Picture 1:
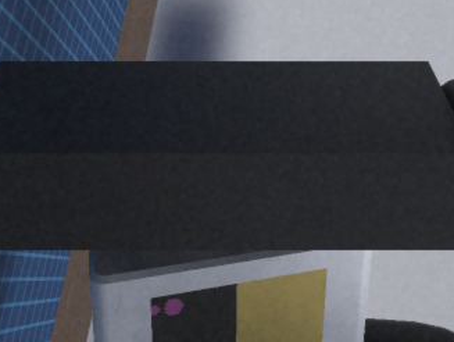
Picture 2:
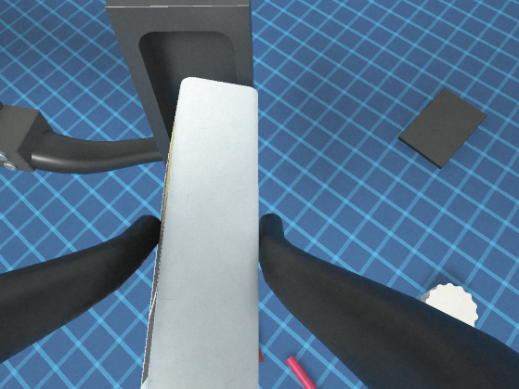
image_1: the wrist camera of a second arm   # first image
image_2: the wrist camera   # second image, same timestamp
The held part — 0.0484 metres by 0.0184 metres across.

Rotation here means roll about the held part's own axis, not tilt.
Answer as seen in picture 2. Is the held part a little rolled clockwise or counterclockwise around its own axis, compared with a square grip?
clockwise

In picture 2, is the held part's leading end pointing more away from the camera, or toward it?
away
